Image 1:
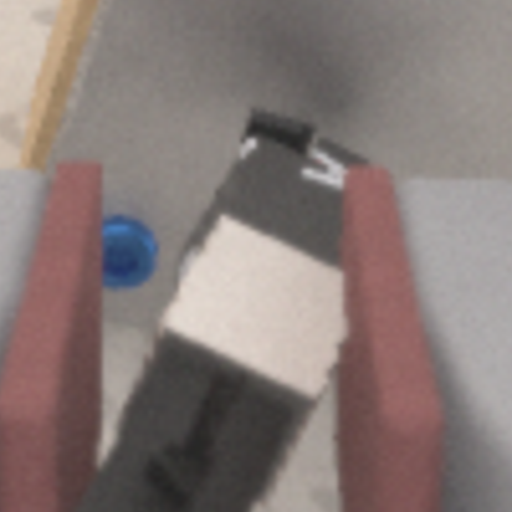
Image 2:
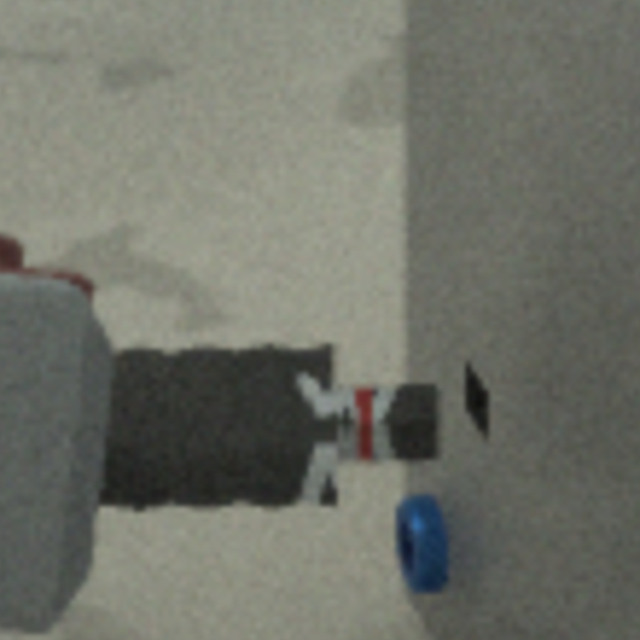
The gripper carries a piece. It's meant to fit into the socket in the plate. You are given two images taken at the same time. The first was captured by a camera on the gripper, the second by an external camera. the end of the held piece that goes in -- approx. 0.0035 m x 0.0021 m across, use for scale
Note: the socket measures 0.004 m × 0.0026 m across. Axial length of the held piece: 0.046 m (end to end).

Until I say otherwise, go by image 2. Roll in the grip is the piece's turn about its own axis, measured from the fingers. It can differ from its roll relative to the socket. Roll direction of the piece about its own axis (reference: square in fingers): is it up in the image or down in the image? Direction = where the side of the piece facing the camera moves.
Down

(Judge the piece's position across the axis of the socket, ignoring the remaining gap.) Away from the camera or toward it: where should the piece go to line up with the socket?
Away from it

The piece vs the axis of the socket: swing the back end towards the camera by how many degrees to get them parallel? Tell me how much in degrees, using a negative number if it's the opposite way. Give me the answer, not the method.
13

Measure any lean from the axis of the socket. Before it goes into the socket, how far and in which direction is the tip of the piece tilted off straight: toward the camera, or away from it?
13° toward the camera
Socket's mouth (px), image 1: (278, 135)
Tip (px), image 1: (340, 162)
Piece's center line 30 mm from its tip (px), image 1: (211, 421)
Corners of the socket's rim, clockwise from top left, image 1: (254, 109), (316, 127), (302, 162), (240, 144)
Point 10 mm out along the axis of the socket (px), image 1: (280, 219)
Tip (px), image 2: (438, 422)
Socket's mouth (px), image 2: (476, 401)
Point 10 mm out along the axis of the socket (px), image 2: (273, 426)
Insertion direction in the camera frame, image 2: [0.97, -0.10, 0.22]
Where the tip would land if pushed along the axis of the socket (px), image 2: (498, 415)
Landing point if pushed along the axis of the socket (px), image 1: (338, 139)

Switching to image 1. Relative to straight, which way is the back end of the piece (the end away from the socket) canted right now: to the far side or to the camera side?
Camera side

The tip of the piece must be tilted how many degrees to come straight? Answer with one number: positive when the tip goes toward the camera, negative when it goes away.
+5°
